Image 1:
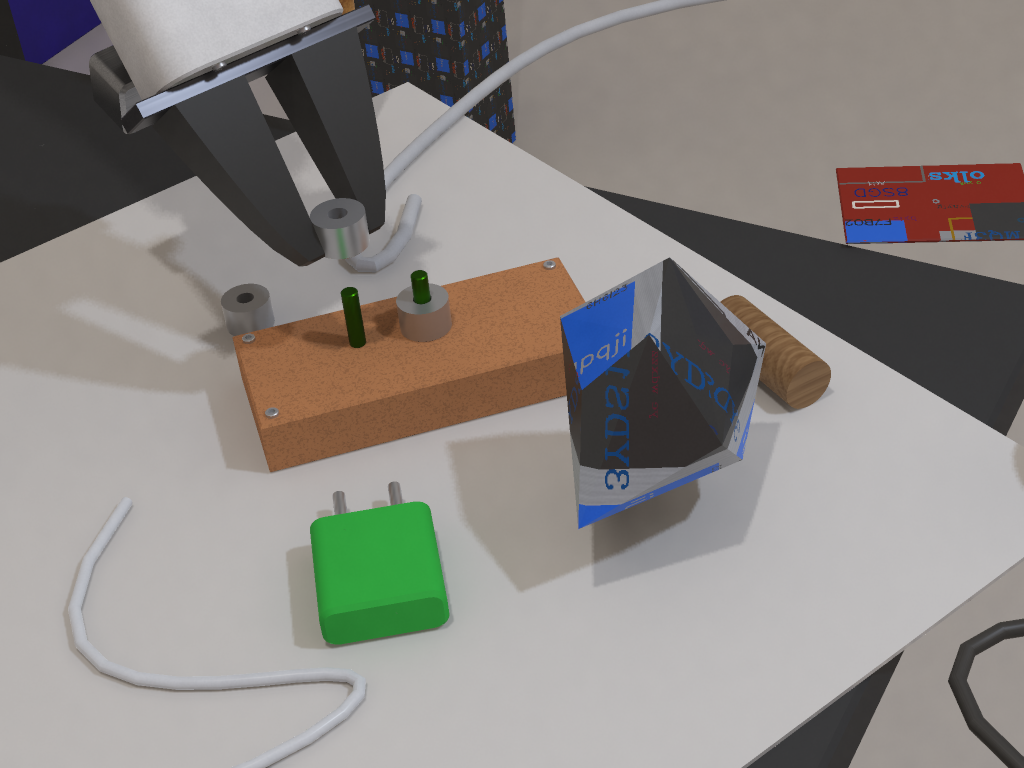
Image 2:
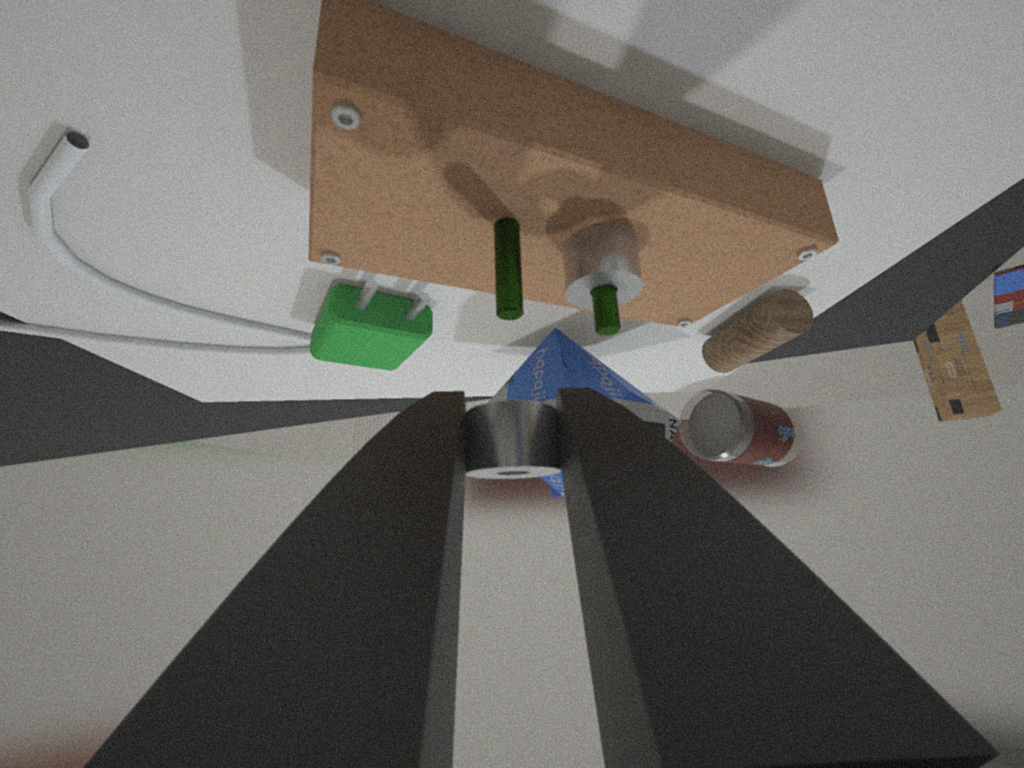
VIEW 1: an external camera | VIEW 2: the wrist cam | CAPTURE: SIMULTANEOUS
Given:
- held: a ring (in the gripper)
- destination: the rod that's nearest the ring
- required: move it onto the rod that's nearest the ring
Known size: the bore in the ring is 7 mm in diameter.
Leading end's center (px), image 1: (342, 244)
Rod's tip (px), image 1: (349, 291)
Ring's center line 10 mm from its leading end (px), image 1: (338, 220)
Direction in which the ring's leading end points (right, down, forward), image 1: [0.08, 0.78, 0.63]
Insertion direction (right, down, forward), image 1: [0.08, 0.78, 0.63]
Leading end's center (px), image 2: (511, 411)
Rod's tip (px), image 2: (509, 315)
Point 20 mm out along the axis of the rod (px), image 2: (513, 402)
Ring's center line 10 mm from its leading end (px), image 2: (512, 459)
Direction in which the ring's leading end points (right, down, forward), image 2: [-0.03, -0.95, 0.30]
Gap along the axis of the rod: 21 mm
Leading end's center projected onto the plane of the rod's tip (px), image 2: (508, 319)
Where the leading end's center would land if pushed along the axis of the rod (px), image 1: (351, 293)
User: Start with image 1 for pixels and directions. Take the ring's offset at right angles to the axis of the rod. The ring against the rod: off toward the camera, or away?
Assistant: toward the camera
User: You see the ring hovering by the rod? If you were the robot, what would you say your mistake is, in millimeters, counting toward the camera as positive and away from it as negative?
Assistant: +2 mm
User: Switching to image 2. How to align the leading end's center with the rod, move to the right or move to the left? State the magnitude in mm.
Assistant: 0 mm
